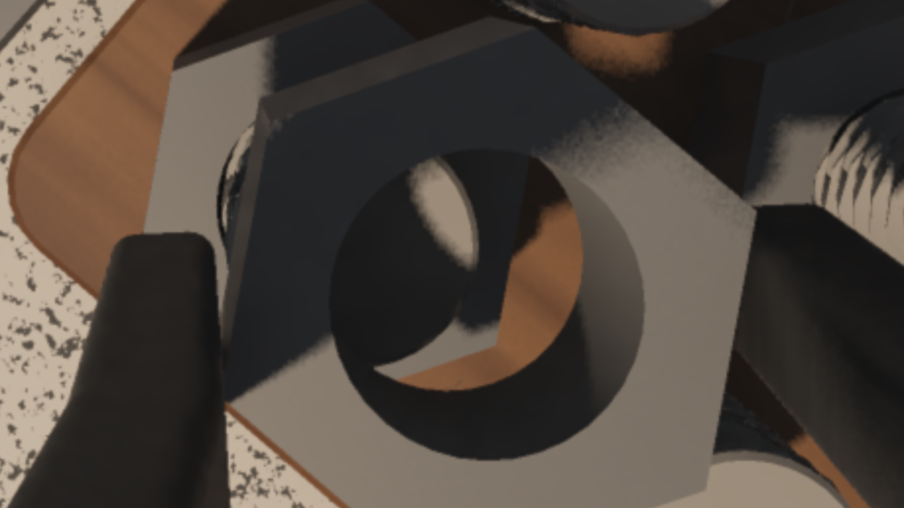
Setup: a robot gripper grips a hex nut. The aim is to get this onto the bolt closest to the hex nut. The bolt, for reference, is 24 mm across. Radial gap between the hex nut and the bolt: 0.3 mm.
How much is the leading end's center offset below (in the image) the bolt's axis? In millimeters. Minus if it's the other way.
1

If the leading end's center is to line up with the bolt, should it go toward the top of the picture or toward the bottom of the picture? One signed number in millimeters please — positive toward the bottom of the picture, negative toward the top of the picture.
-1
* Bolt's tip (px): [353, 246]
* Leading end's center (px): [446, 255]
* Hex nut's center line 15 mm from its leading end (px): [474, 290]
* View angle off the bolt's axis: 11.7°
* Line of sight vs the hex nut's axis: 13.7°

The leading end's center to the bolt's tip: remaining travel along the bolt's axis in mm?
Hard to tell when looking along the axis: about 0 to 7 mm. A look from the side would help.
